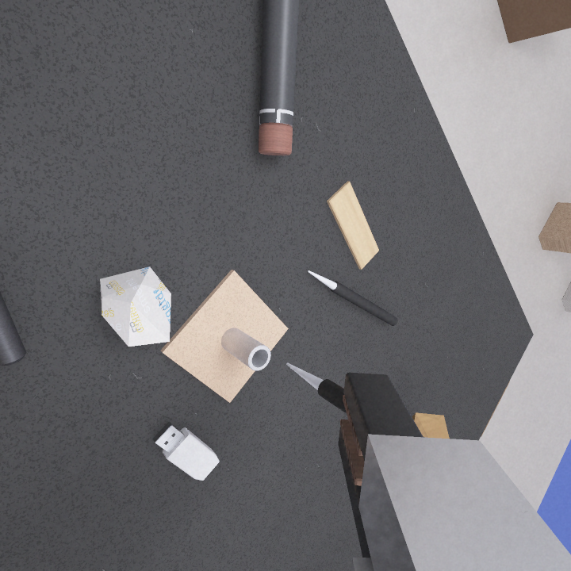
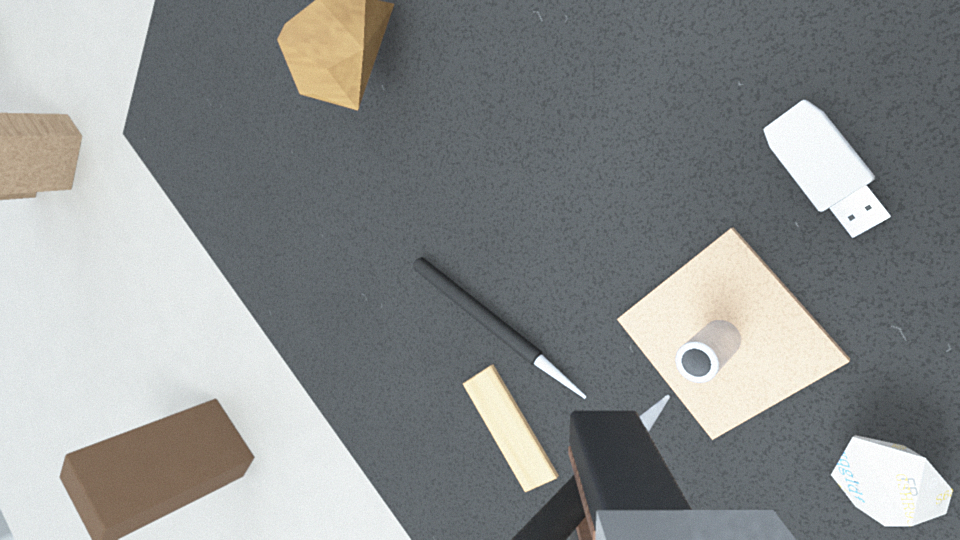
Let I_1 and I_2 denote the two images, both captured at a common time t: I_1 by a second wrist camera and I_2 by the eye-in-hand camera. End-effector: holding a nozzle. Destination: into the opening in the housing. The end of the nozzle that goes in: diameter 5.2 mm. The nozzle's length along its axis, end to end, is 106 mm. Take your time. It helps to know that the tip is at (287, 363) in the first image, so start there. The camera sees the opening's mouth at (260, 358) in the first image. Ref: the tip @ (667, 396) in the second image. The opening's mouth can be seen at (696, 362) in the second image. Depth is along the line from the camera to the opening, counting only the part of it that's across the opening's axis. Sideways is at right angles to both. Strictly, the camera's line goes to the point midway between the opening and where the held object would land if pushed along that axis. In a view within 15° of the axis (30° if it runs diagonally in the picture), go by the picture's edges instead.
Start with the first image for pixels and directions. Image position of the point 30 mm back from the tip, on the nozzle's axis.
(328, 390)
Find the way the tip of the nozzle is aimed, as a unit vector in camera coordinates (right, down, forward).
[-0.57, -0.21, 0.79]
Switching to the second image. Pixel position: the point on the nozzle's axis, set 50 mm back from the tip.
(600, 471)
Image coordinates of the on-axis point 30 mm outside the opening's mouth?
(664, 393)
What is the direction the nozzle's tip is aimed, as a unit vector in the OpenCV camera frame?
[0.57, -0.20, 0.80]
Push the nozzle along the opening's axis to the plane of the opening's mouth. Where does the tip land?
(689, 375)
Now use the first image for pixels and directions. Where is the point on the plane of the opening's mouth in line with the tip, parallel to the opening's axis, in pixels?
(263, 348)
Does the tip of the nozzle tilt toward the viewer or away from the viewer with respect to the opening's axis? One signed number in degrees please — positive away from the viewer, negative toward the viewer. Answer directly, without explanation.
1
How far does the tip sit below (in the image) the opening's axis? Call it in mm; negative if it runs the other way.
-5.0
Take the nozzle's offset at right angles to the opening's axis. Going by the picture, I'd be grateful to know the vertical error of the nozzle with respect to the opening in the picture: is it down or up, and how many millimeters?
Up, 5.0 mm
